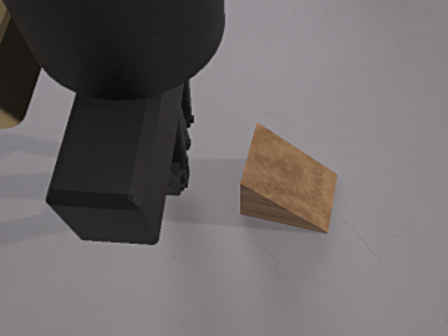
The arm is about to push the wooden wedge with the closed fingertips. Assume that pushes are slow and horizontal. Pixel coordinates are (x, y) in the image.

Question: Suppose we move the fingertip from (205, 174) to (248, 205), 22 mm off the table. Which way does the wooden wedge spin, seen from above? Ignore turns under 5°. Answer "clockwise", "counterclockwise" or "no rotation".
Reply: counterclockwise
